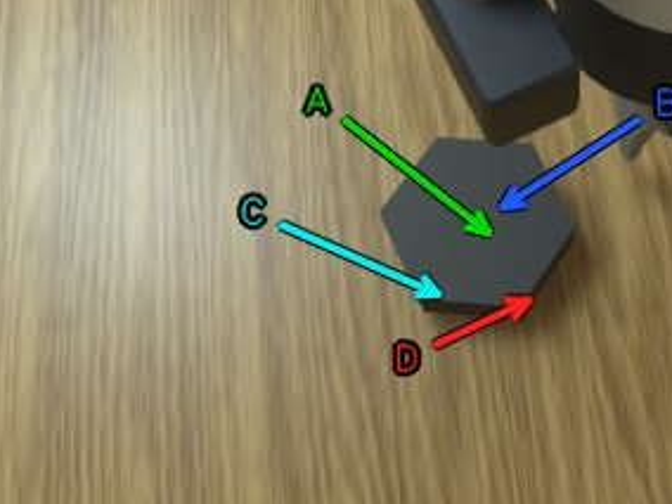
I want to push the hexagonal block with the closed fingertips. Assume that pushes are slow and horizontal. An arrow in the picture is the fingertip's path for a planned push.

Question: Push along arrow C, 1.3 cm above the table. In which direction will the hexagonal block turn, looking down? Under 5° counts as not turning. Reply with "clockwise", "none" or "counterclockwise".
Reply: counterclockwise
